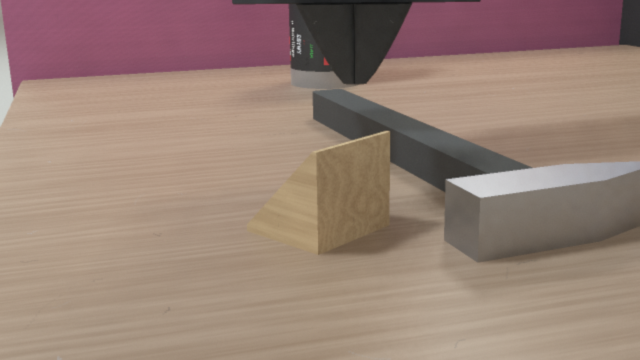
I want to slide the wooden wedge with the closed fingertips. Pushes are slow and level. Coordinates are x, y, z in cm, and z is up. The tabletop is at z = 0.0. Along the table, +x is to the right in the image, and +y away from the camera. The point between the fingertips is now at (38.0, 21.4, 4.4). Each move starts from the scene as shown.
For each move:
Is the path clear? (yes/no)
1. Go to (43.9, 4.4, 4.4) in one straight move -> yes
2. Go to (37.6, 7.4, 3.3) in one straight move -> no
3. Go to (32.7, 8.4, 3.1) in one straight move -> yes
